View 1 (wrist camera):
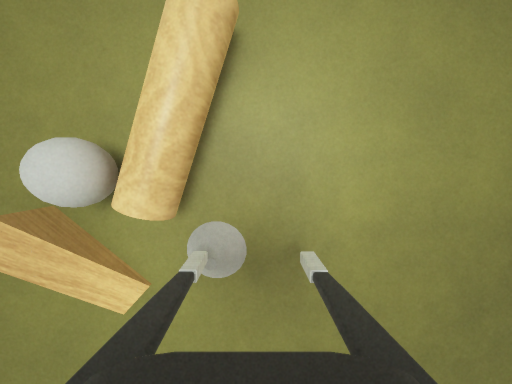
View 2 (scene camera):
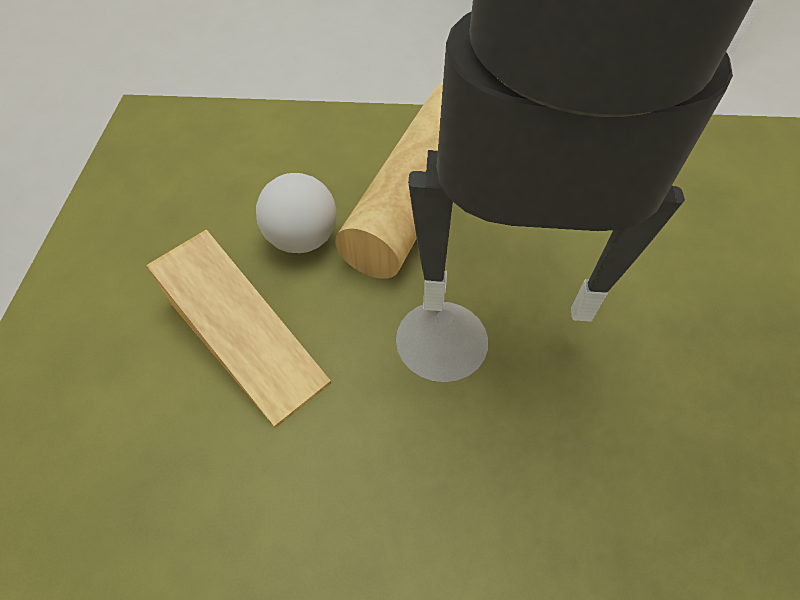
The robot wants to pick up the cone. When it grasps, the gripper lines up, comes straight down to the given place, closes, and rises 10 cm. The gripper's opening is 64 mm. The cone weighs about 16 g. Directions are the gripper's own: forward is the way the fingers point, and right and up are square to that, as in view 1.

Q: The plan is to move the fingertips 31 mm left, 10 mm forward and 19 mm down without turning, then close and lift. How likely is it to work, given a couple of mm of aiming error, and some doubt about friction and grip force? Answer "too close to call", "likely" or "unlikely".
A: unlikely

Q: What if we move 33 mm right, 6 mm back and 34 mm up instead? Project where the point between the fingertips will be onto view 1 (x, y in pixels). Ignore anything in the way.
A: (306, 211)

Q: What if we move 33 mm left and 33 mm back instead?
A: (190, 285)

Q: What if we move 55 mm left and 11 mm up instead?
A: (174, 240)
